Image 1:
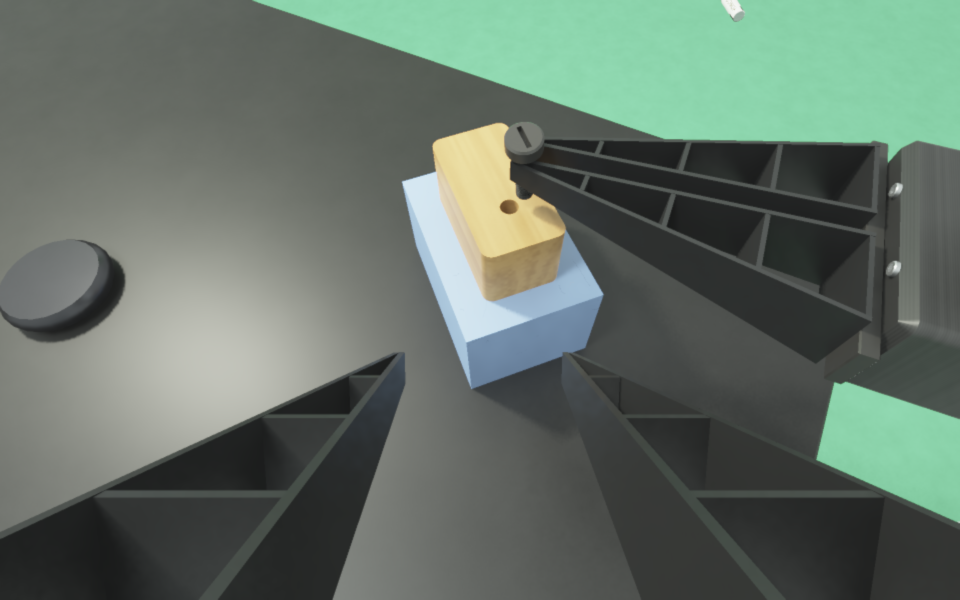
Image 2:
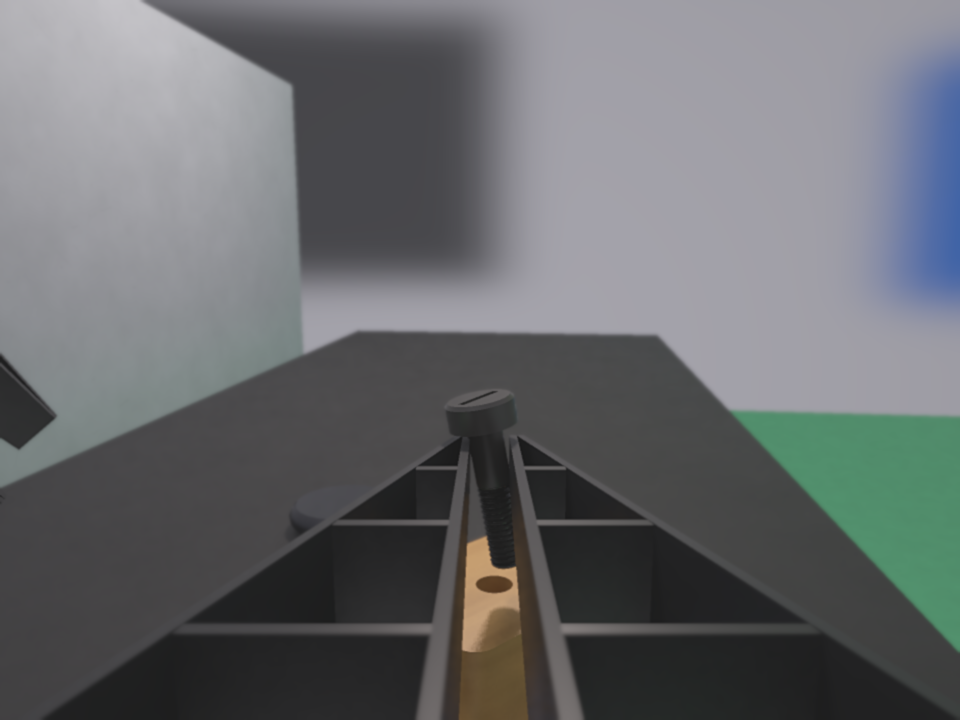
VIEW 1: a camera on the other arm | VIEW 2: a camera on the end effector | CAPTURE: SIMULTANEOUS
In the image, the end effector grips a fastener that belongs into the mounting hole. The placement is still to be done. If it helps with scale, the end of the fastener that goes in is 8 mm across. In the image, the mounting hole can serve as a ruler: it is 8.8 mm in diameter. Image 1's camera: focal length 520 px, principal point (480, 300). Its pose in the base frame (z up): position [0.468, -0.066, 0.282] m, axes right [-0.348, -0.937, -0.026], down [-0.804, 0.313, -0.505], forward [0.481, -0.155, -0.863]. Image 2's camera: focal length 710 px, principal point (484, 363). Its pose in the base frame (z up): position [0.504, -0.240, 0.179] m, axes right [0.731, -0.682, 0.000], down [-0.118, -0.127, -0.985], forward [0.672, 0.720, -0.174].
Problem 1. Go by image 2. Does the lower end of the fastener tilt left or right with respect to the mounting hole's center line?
Right
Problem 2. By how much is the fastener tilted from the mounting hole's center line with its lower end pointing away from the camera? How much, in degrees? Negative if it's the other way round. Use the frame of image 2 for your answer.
1
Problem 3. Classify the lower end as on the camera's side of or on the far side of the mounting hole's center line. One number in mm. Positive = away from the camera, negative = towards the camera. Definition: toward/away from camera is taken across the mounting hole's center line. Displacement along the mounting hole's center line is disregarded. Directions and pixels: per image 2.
-5.7
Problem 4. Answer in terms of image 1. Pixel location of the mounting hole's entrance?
(509, 206)
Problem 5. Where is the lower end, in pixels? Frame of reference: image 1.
(524, 192)
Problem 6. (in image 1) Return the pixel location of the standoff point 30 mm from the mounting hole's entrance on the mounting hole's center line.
(510, 158)
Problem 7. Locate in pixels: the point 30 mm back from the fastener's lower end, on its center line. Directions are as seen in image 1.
(524, 150)
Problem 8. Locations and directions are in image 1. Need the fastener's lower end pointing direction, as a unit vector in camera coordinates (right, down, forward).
[0.08, 0.36, 0.93]
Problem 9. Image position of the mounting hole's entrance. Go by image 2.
(494, 584)
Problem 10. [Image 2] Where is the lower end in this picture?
(508, 561)
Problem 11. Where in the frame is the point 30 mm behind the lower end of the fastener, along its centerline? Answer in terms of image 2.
(485, 433)
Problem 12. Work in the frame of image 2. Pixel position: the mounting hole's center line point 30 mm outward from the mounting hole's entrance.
(494, 461)
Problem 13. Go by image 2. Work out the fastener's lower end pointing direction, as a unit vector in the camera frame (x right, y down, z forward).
[0.17, 0.97, 0.18]
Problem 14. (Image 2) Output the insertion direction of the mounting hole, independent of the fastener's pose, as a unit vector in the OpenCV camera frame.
[0.00, 0.98, 0.17]
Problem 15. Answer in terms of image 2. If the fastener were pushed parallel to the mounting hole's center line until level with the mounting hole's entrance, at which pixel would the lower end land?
(508, 596)
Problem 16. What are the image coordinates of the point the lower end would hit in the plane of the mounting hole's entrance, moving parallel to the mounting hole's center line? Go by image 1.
(523, 205)
